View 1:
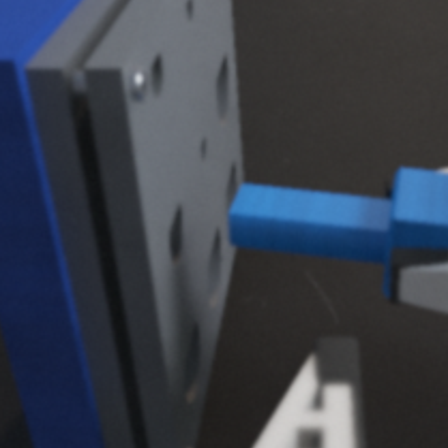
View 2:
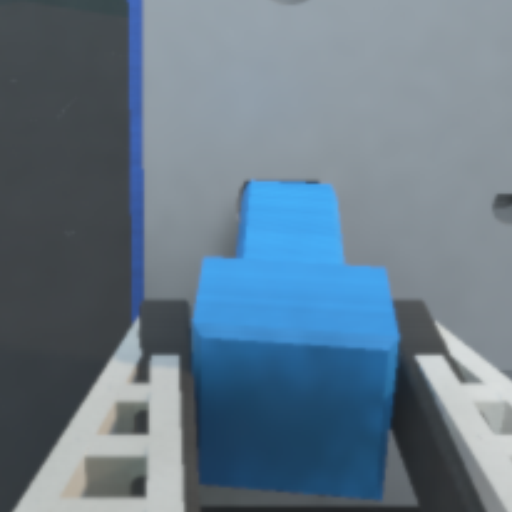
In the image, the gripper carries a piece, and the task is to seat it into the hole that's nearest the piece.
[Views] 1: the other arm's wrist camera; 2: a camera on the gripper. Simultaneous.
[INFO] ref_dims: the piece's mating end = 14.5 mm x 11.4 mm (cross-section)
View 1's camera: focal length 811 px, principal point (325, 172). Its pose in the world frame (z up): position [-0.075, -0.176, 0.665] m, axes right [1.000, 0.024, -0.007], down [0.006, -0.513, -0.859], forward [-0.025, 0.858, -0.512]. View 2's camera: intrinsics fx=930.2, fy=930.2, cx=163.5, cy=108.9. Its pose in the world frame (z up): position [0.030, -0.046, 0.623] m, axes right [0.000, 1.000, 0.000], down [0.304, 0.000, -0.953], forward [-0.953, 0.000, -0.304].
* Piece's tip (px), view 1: (236, 213)
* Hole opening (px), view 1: (176, 232)
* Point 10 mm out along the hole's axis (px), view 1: (220, 232)
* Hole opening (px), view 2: (281, 205)
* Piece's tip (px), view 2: (289, 207)
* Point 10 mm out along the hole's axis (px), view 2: (288, 230)
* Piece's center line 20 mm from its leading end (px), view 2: (289, 274)
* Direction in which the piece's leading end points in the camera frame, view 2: [0.12, -0.34, 0.93]
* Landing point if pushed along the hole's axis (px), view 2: (278, 173)
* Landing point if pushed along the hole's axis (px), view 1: (173, 213)
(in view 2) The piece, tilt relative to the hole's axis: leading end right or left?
Right
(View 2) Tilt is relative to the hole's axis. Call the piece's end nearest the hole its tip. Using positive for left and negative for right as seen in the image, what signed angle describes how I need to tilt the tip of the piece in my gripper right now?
7.5°
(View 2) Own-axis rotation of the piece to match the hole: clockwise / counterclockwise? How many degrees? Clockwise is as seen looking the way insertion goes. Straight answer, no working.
0.0°
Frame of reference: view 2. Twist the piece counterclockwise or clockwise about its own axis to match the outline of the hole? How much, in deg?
0.0°
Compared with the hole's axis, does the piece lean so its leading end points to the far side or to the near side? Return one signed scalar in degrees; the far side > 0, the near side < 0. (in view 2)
-0.1
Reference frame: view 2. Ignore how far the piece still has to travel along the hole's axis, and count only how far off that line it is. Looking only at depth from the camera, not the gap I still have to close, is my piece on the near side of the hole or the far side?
It's on the near side.
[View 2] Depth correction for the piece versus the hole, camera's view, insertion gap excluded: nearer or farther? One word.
farther
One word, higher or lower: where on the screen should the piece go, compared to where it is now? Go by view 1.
lower
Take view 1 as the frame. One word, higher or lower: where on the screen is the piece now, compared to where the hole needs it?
higher
